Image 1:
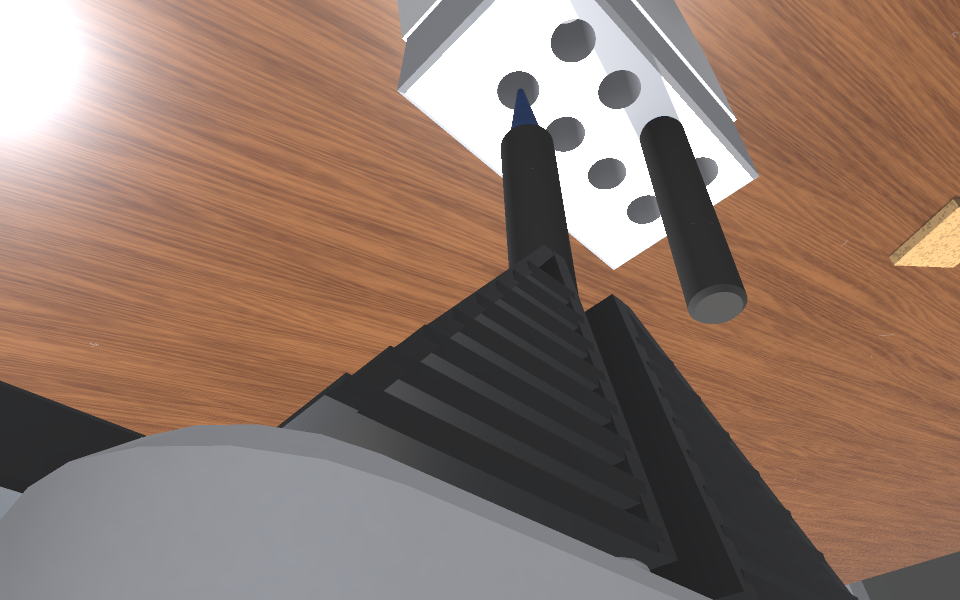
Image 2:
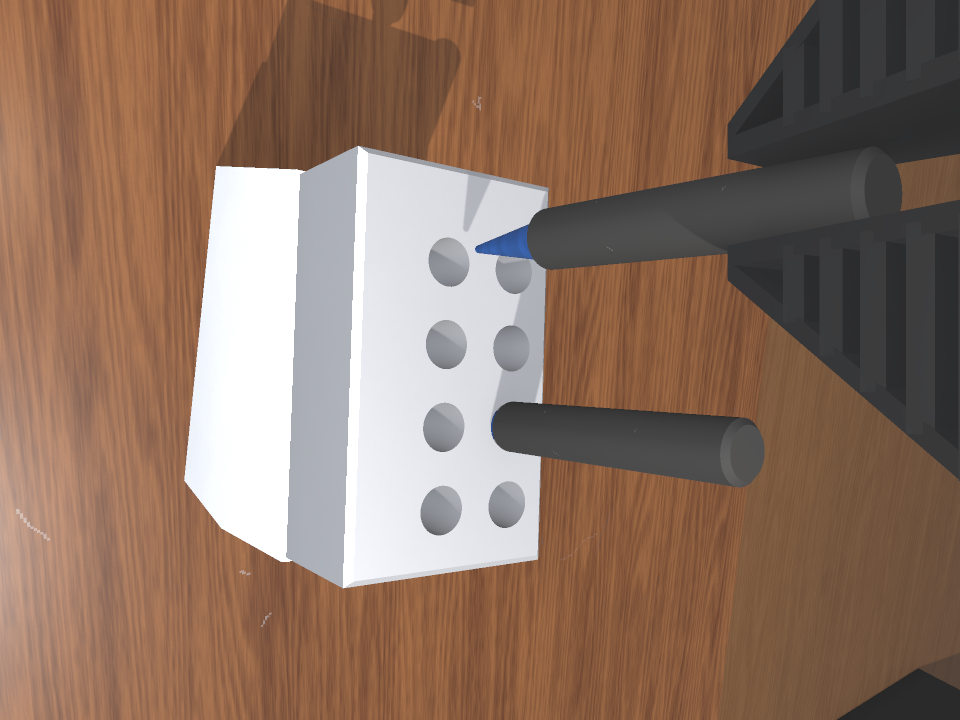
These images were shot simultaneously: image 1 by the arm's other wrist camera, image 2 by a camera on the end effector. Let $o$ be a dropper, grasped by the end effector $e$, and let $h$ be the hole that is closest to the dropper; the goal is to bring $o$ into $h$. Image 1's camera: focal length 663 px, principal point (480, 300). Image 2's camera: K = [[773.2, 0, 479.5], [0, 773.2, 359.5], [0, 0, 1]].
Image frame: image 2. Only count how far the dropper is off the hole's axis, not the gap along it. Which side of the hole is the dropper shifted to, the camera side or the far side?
The far side, 3.0 mm.

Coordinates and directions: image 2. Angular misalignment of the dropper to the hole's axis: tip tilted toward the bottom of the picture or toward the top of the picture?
Up

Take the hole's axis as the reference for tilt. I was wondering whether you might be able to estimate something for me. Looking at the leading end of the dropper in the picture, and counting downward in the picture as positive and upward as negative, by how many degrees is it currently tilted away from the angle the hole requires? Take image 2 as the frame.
-2°
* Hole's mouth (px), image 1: (518, 91)
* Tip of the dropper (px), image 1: (520, 91)
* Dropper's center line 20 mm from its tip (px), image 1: (526, 144)
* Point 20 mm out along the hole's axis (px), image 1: (521, 139)
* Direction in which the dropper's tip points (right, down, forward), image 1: [-0.02, -0.73, 0.68]
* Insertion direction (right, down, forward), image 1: [0.01, -0.72, 0.69]
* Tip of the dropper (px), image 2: (478, 249)
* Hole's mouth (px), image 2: (449, 262)
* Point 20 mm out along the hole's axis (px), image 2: (512, 250)
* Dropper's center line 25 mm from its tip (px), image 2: (565, 236)
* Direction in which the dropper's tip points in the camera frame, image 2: [-0.59, -0.03, 0.81]
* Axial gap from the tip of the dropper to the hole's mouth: 6.2 mm
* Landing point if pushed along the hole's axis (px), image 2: (460, 252)
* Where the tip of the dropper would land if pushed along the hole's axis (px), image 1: (519, 77)

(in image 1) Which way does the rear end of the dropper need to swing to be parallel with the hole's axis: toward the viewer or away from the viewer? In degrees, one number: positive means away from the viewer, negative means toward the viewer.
-1
